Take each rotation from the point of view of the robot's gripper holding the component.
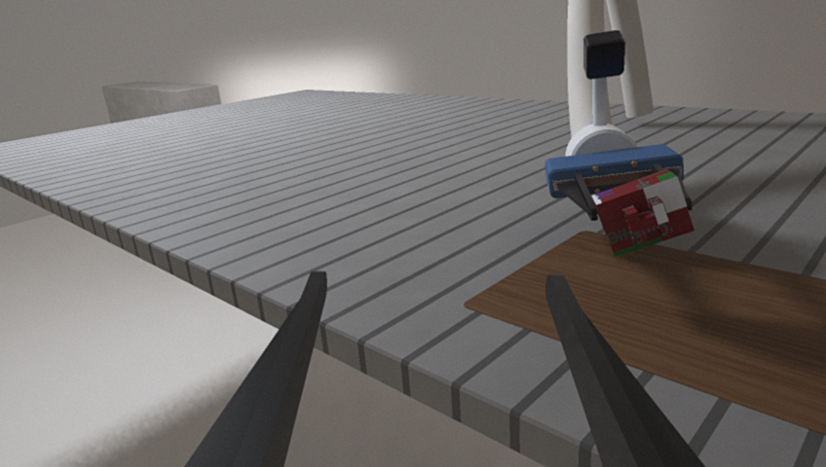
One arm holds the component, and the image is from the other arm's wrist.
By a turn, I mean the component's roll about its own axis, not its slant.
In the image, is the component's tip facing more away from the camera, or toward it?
Toward
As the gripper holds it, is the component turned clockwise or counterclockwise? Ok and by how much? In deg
14.3° clockwise
